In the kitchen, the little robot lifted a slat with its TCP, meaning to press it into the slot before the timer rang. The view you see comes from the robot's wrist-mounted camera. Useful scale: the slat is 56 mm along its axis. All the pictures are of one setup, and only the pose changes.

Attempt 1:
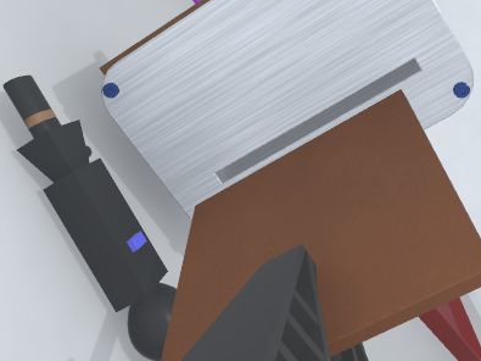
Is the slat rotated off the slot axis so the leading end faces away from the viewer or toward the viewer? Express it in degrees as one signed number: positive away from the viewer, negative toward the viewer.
-8
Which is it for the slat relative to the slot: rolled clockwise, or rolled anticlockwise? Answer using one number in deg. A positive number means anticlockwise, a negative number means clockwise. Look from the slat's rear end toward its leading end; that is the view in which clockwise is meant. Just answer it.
0
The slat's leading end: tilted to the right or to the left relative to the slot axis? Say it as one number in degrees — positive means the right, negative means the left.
-6
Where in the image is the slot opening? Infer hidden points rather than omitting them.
[313, 124]
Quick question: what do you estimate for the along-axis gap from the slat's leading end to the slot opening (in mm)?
7.7 mm

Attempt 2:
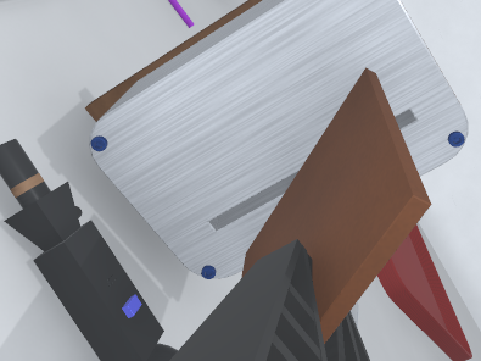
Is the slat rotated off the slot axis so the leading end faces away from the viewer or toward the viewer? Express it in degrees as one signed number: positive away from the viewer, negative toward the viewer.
0
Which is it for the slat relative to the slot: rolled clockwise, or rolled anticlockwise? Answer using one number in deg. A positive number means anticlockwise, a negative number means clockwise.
28
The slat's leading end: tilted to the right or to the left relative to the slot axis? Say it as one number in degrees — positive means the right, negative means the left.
0
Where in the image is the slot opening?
[308, 173]
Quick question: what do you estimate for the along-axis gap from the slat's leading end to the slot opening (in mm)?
2.0 mm

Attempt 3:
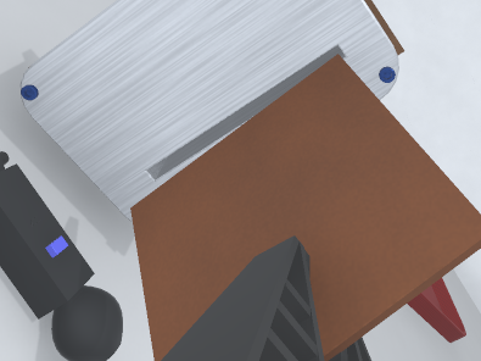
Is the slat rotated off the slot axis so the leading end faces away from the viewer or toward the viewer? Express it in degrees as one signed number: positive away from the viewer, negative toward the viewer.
-8
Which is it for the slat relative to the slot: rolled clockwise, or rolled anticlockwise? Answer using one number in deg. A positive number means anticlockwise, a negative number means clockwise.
-2
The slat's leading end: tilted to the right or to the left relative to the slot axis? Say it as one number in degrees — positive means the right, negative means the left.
-27
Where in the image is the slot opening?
[241, 116]
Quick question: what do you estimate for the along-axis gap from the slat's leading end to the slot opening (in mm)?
10.4 mm

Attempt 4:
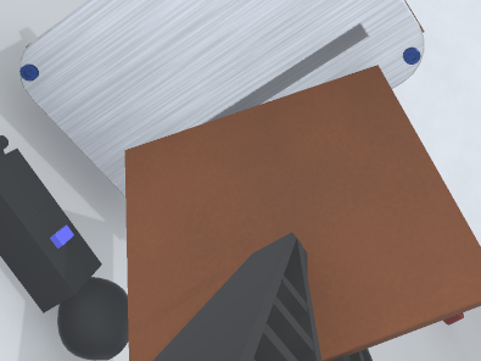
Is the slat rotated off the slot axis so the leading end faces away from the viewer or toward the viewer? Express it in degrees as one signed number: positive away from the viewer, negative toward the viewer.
-20
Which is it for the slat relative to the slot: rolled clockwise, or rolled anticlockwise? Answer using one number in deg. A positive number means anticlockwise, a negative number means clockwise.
-20
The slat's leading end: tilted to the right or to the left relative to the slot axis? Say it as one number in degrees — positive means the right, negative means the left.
-20
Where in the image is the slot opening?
[256, 99]
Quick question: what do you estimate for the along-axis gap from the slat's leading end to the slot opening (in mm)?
6.0 mm
